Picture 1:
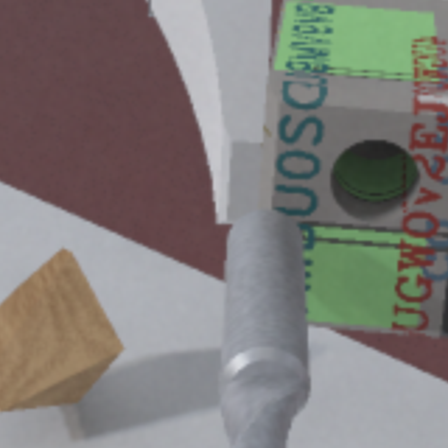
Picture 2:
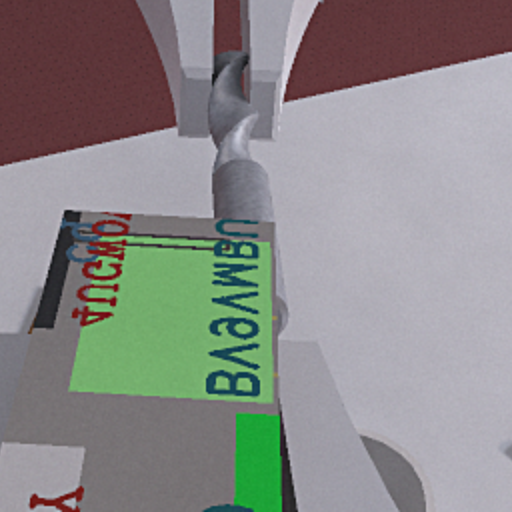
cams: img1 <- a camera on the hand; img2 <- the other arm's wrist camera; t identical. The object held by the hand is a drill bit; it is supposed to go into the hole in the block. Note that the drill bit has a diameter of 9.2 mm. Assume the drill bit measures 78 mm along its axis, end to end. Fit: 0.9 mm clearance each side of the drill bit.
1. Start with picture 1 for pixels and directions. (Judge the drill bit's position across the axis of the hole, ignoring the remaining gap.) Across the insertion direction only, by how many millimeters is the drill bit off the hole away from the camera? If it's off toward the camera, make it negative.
+8 mm
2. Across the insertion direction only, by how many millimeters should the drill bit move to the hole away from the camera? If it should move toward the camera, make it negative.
-8 mm
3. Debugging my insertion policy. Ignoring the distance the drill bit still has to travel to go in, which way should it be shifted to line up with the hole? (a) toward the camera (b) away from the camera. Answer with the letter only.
a
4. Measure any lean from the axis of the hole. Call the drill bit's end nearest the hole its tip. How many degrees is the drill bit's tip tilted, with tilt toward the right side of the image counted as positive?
-4°
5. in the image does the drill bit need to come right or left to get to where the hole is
right
